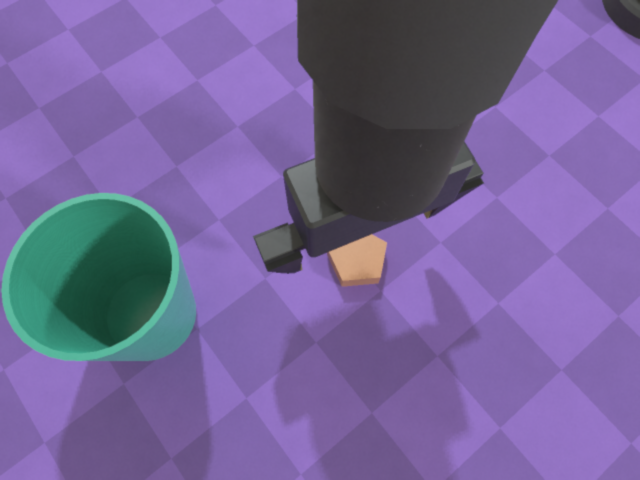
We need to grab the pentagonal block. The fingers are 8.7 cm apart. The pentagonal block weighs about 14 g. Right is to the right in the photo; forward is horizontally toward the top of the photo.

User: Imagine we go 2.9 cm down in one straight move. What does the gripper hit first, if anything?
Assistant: Nothing
